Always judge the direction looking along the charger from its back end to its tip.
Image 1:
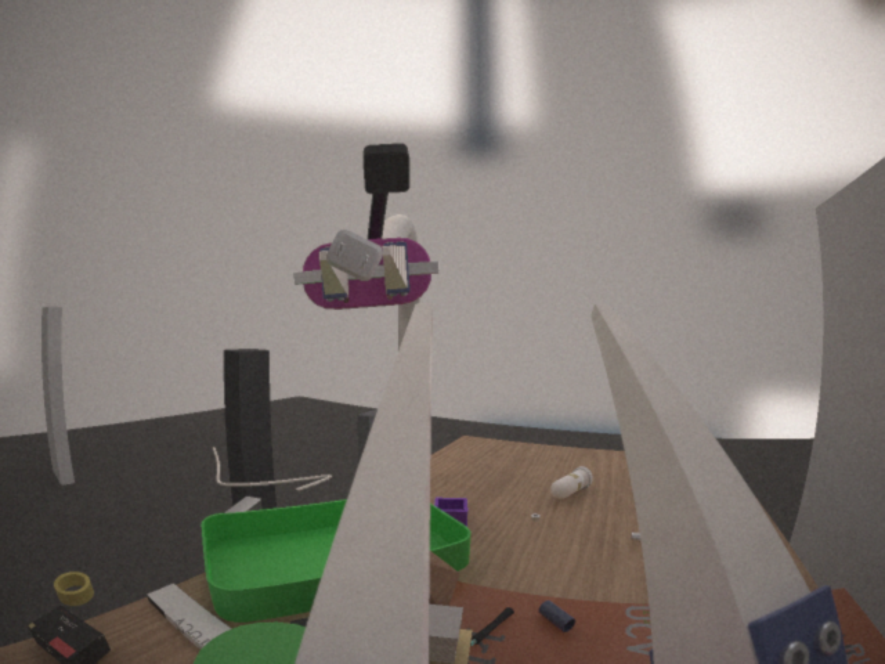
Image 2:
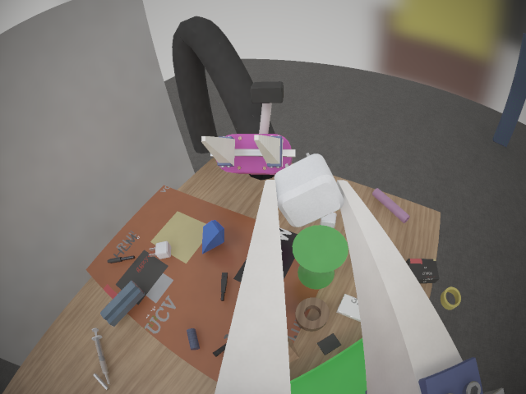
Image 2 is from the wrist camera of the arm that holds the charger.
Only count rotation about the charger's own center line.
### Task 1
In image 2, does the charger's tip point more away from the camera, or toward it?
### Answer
Away

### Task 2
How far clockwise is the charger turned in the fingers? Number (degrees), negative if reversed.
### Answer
-30.7
